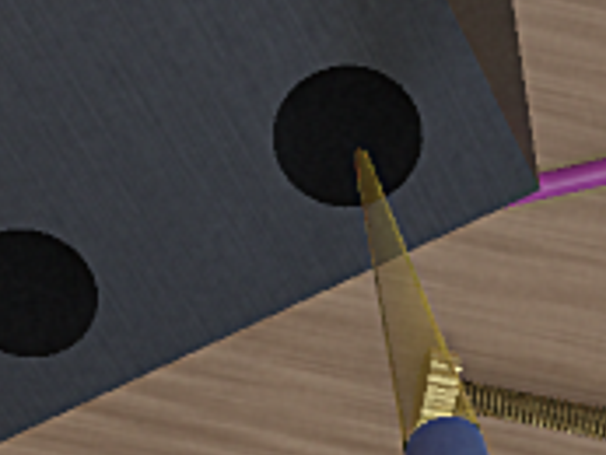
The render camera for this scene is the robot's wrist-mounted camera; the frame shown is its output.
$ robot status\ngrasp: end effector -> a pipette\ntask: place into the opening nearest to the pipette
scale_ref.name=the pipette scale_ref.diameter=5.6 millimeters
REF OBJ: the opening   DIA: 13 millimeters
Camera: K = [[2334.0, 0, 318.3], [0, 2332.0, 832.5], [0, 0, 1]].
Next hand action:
Tilt the pipette's back end 6 degrees left, pivoting on its tip. Then slide it straight in.
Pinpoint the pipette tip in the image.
x=360, y=155
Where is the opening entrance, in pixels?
x=347, y=137
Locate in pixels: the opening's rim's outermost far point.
x=349, y=207
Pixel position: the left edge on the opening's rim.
x=272, y=139
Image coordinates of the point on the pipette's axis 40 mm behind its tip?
x=426, y=387
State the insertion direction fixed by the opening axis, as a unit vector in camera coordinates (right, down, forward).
[0.00, -0.66, 0.75]
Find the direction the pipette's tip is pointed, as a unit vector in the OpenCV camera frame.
[-0.11, -0.64, 0.76]
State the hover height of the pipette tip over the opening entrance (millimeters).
3 mm
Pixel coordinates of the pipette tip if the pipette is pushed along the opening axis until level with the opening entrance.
x=360, y=142
